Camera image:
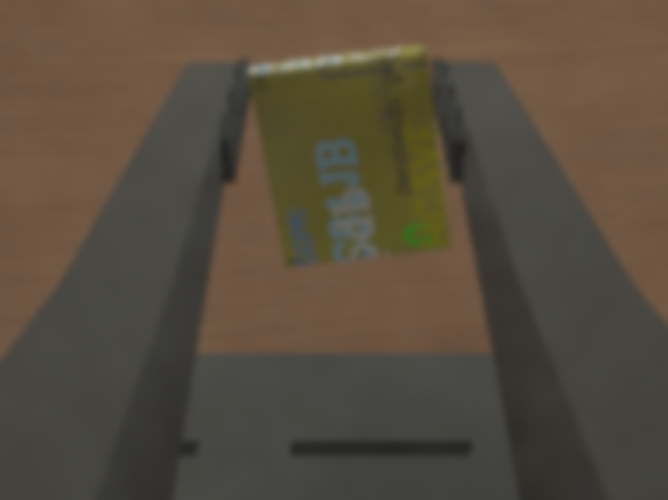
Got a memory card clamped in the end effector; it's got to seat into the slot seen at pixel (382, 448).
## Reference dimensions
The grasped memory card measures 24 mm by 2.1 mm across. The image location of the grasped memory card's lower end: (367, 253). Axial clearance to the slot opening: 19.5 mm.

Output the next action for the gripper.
Swing the memory card's top 8° right and 4° farther from the camera, pivoting on its leading end. Move the memory card 2.3 mm right and 15.0 mm closer to the camera. Then guide it straight in.
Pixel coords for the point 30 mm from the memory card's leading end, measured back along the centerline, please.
(338, 72)
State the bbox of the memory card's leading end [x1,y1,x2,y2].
[285, 238, 451, 268]
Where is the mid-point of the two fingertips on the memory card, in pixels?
(341, 76)
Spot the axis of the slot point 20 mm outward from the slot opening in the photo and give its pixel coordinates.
(384, 323)
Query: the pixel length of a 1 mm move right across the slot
7.4
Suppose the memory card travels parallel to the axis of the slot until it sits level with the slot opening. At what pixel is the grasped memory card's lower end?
(366, 366)
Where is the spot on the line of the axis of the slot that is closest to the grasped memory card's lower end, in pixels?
(384, 326)
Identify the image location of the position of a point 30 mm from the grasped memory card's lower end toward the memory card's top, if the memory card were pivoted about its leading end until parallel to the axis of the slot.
(369, 63)
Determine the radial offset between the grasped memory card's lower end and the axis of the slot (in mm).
15.2 mm
